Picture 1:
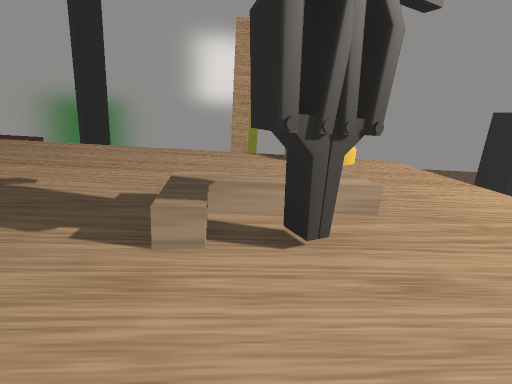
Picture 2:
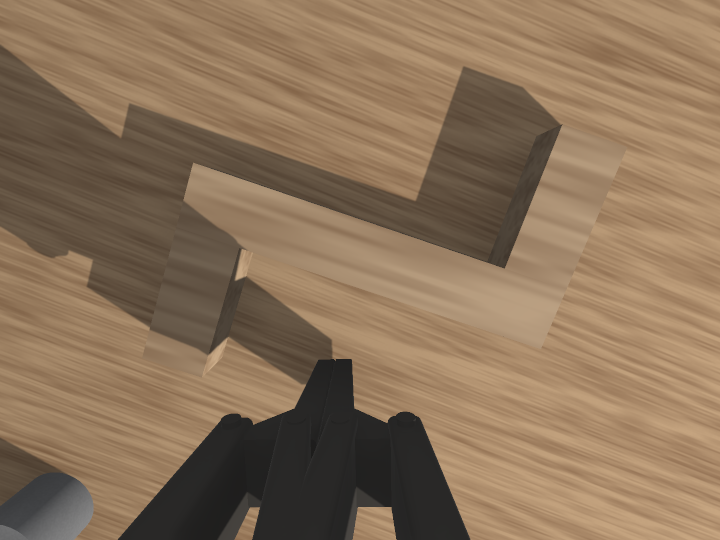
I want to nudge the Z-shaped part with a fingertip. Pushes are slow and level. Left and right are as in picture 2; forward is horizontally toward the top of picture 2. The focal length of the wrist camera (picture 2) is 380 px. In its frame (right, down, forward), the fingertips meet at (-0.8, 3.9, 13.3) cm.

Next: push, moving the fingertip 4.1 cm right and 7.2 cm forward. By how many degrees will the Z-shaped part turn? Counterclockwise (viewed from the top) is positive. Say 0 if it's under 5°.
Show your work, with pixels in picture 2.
The push goes from (335, 382) to (460, 170).
In picture 2, it goes mostly up.
The center of mass is at (371, 255).
The push's line passes right of the center of mass.
Pushing up, right of the center of mass, turns it counterclockwise.
Answer: 23
